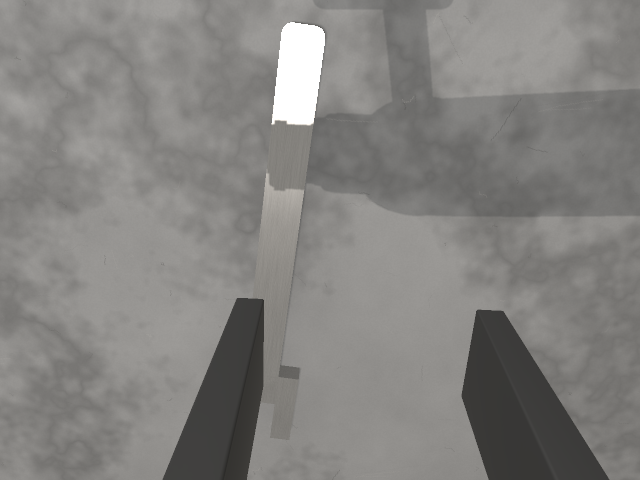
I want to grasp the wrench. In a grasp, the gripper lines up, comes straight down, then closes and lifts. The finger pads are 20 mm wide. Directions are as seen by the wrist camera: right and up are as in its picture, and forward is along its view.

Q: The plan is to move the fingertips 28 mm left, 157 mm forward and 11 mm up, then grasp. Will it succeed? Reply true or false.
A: true
